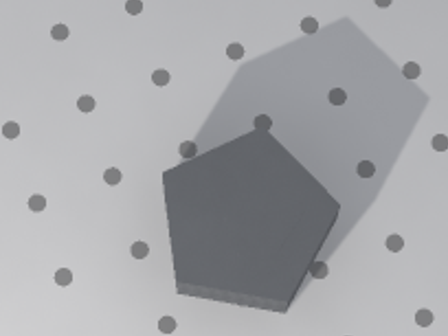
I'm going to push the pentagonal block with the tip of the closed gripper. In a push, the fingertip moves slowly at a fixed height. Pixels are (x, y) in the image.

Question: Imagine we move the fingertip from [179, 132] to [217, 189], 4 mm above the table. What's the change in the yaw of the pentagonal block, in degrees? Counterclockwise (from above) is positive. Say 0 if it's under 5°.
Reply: 0

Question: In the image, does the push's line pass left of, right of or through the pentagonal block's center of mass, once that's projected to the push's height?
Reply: Through it

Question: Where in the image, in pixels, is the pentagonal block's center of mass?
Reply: [245, 223]

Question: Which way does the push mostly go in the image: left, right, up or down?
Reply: down
